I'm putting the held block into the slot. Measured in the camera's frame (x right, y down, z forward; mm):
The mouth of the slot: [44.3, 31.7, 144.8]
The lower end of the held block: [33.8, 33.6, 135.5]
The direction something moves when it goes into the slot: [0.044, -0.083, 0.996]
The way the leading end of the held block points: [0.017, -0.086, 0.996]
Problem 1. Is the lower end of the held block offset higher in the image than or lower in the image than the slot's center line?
lower
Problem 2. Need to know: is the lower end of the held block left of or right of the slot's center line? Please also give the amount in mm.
10.1 mm left
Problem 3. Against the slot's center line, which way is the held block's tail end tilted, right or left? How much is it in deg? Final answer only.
1° right
